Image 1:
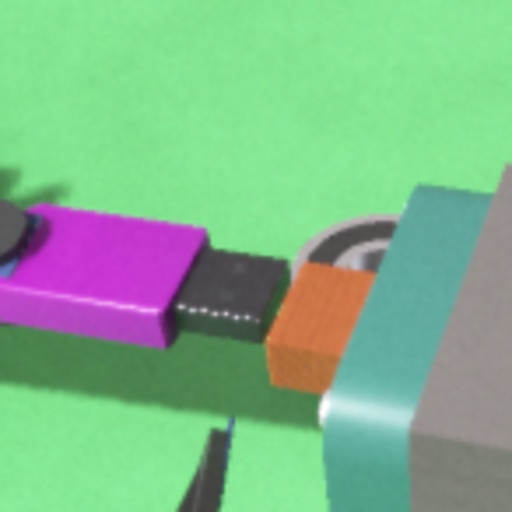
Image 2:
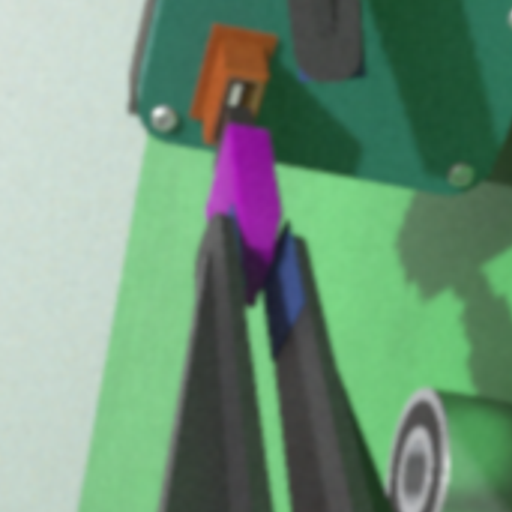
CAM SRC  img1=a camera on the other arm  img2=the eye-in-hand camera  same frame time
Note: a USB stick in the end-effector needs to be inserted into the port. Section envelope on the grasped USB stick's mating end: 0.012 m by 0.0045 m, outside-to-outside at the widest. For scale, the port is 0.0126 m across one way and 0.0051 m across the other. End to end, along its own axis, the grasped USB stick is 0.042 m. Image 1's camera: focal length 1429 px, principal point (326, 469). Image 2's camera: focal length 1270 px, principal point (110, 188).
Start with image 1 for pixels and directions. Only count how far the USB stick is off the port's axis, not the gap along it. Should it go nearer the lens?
Yes

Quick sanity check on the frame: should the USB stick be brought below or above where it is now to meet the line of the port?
Below

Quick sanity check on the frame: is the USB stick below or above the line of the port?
Above

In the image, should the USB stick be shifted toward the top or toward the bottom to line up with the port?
Toward the bottom
